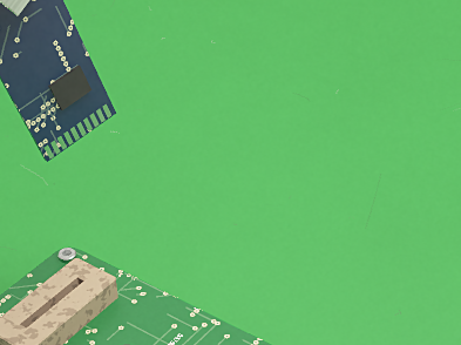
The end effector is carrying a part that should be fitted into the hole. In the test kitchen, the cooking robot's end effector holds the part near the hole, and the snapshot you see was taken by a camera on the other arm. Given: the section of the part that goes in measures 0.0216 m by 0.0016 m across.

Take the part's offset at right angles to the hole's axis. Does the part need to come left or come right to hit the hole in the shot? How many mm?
Left, 14 mm
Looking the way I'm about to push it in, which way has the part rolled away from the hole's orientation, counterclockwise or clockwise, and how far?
Clockwise, 18°.
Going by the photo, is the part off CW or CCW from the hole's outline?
It's off 18° CW.
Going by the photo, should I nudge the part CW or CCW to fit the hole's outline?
Nudge it 18° CCW.
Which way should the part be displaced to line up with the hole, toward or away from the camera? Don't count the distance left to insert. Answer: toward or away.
toward
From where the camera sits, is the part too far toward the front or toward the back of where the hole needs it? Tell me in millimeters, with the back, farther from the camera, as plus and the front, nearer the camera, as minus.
+13 mm
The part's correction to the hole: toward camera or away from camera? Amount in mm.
Toward camera, 13 mm.
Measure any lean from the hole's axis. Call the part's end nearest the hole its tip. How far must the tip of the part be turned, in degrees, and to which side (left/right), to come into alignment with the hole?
17 degrees, left
